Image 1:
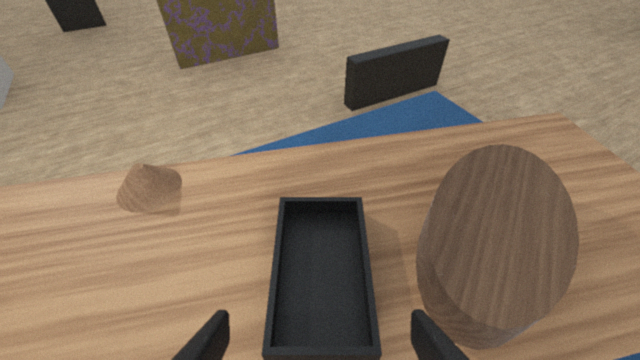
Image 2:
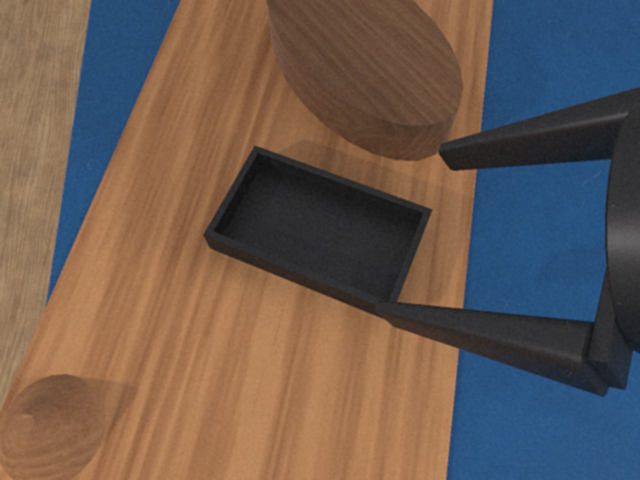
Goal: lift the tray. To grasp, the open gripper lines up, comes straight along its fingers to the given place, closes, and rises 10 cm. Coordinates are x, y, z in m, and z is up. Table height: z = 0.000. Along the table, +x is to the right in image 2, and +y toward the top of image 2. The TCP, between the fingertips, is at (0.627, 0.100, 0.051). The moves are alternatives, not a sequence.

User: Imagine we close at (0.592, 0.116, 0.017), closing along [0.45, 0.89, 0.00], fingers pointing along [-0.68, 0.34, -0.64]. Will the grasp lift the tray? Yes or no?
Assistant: Yes

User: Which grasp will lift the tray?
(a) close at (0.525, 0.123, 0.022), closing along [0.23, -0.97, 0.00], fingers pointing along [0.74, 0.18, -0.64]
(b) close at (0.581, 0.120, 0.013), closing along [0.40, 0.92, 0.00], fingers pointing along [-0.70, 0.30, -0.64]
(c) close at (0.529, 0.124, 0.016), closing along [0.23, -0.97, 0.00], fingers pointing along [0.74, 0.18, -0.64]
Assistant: (b)

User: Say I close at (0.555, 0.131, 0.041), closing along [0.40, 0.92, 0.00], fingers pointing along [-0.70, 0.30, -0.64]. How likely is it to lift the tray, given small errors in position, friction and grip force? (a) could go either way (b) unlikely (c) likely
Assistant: b

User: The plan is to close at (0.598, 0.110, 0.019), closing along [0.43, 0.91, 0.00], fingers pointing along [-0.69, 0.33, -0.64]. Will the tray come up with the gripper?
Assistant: Yes.

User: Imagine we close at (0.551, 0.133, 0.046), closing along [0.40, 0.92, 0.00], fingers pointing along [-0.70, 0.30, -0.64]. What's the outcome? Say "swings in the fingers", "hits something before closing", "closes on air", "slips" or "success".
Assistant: closes on air

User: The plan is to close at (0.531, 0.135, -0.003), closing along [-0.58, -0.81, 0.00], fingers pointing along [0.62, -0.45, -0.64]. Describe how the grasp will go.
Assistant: A finger hits the table on the way in.
